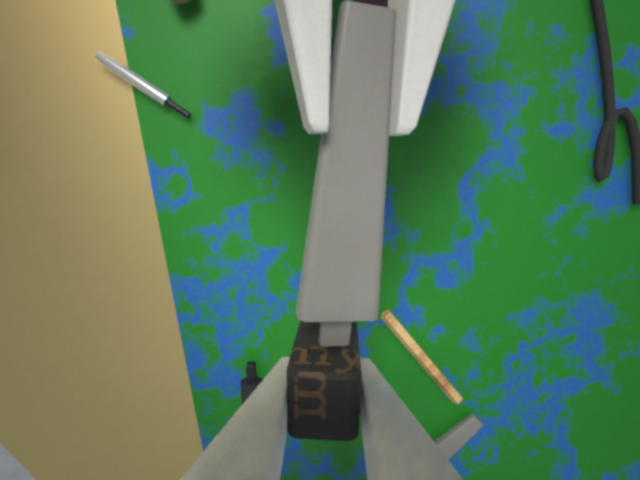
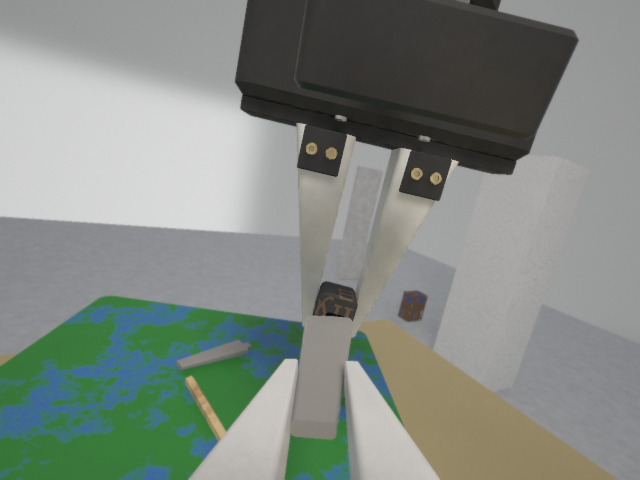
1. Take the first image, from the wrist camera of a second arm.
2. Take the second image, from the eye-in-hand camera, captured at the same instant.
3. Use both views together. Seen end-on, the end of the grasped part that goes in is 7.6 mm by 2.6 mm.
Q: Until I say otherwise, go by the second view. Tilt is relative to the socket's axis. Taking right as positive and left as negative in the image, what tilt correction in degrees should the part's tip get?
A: -3.2°
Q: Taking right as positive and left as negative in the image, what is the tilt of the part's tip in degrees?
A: 3.2°
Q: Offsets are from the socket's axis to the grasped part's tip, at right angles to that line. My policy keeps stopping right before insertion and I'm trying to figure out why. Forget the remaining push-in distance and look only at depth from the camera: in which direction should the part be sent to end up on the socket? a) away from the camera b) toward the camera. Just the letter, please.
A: a
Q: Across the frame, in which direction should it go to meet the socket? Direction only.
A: right
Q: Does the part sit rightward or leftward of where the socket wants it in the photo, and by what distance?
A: Leftward, 2.2 mm
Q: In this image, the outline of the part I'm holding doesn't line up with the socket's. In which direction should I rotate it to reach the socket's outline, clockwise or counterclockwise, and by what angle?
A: Clockwise, 13.3°.
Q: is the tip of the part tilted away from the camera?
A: yes
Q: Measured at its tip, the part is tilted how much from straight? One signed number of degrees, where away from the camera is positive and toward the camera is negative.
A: +3.4°
